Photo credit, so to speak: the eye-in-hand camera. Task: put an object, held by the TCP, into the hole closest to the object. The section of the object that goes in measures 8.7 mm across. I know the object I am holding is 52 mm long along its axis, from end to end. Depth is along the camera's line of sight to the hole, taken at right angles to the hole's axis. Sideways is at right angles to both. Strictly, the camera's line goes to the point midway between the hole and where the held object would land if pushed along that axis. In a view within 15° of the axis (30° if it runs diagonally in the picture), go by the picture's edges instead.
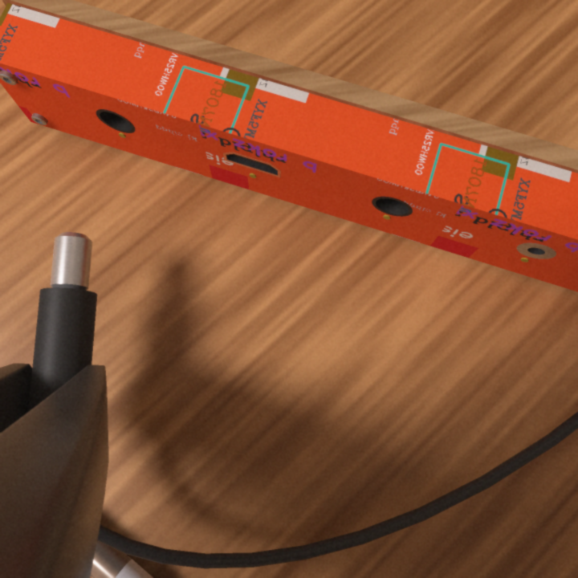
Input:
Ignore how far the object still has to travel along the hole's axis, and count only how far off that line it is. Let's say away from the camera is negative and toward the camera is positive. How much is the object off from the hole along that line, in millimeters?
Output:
+10 mm
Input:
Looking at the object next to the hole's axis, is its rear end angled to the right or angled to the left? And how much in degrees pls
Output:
17 deg right
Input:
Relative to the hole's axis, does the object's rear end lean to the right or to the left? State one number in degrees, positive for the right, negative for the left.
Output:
17
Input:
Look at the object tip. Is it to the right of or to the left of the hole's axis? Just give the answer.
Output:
right
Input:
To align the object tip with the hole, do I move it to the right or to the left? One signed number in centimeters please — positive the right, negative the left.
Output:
-0.2
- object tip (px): (74, 235)
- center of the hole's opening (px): (115, 121)
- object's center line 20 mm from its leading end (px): (66, 317)
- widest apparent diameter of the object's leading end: 27 px
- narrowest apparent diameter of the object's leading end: 6 px
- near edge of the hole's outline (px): (118, 115)
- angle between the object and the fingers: 71 deg
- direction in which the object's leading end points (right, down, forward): [0.02, -0.98, 0.18]
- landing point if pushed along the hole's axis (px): (128, 111)
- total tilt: 17 deg
